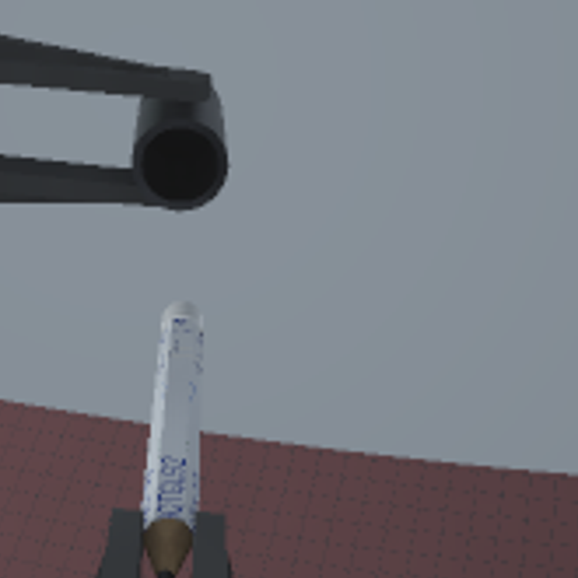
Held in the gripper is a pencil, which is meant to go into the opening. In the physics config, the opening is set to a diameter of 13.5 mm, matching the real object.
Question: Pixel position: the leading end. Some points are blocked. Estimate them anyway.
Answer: [182, 318]

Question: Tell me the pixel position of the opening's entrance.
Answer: [179, 165]

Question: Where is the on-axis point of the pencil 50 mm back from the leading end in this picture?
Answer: [174, 446]

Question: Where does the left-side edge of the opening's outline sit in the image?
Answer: [140, 165]

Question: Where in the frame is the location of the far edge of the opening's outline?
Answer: [179, 202]

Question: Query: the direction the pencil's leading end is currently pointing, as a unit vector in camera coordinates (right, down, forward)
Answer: [0.06, -0.18, 0.98]

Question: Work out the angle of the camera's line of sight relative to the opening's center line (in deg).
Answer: 17°

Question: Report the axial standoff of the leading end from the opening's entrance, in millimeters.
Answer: 0.3 mm

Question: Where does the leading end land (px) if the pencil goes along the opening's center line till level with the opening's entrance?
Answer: [182, 317]

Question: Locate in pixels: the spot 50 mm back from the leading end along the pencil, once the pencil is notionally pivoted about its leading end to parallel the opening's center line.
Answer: [182, 461]

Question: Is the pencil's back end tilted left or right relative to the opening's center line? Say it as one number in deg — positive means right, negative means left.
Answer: -1

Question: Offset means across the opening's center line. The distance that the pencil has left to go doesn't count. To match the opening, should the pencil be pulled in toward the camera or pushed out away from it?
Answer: Pulled in

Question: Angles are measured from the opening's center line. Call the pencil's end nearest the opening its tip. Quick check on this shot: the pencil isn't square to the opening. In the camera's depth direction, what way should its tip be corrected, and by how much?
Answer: Toward the camera, 3°

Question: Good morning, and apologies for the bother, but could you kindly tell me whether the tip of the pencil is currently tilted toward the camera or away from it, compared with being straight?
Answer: Away
